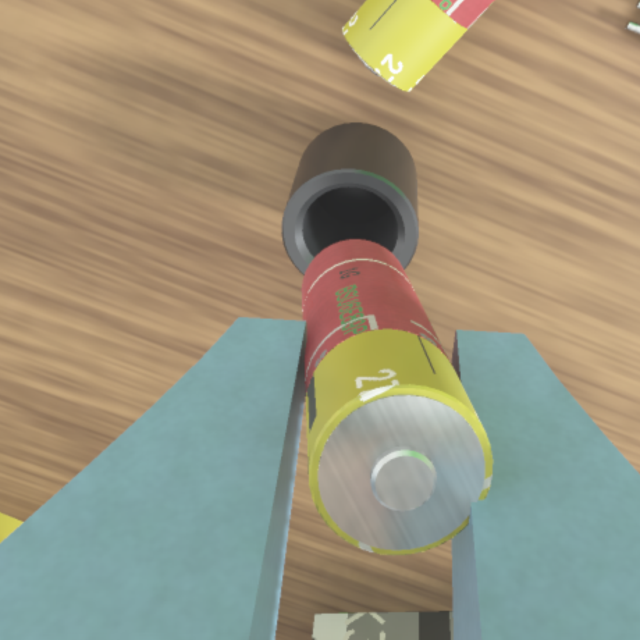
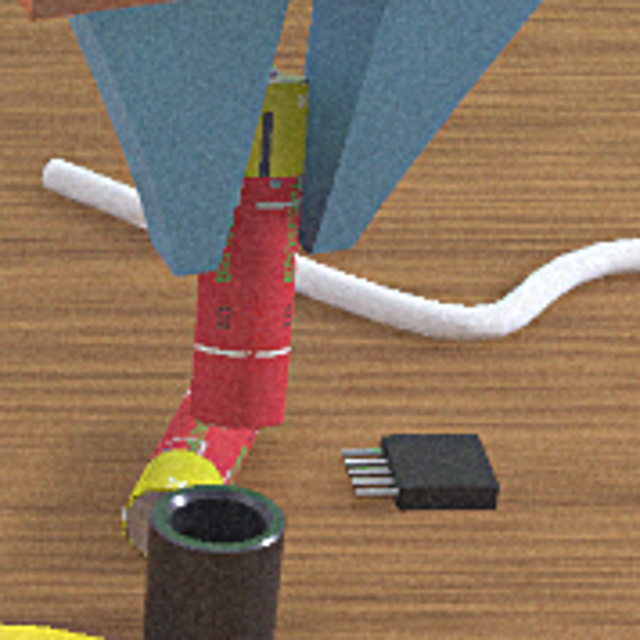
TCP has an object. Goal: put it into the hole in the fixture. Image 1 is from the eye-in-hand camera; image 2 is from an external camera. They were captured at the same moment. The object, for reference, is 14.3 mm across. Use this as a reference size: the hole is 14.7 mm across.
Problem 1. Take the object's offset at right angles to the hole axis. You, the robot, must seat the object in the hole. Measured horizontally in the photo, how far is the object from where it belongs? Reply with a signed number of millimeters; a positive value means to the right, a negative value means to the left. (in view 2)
+1.6 mm
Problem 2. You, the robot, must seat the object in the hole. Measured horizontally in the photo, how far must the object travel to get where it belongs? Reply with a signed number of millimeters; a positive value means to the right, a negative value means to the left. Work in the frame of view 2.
-1.6 mm
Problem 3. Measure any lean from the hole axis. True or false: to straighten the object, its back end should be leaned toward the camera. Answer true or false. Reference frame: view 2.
true
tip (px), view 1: (354, 290)
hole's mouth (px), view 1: (349, 234)
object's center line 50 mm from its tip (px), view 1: (402, 474)
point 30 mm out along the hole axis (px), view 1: (335, 343)
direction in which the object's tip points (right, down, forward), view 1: [-0.08, -0.20, 0.98]
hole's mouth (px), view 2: (217, 516)
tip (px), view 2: (236, 419)
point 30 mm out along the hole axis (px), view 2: (232, 338)
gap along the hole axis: 16.5 mm
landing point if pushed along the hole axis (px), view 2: (228, 515)
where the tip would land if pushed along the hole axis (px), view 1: (360, 236)
